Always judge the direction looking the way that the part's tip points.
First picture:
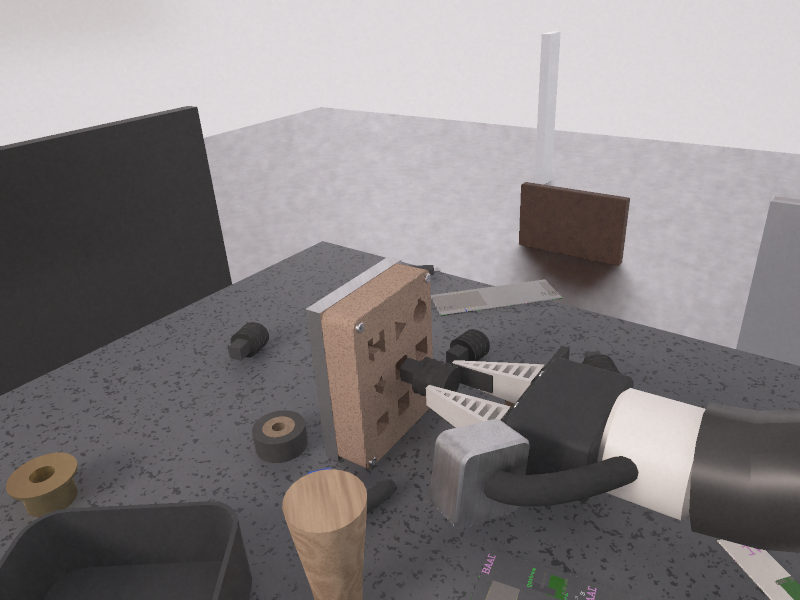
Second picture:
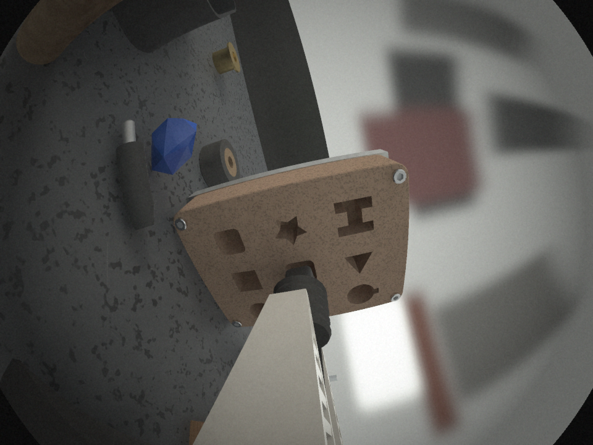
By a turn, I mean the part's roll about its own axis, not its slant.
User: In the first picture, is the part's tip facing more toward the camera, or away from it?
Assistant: Away

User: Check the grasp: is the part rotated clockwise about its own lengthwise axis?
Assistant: No

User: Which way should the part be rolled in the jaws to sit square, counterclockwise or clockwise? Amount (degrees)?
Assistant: Clockwise, 5°
